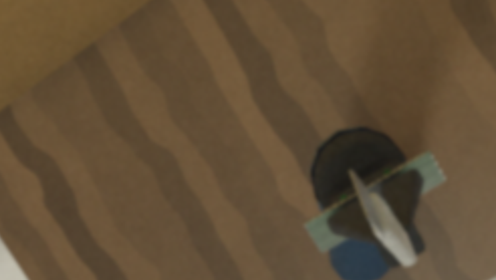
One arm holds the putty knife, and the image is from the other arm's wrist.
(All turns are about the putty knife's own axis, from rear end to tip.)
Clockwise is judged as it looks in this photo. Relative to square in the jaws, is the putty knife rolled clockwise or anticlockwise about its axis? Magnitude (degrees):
Clockwise, 9°

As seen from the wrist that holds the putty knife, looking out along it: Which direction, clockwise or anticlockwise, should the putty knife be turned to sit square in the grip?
Clockwise

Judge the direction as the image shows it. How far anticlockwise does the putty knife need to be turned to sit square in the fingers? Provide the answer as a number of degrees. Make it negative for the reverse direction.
9
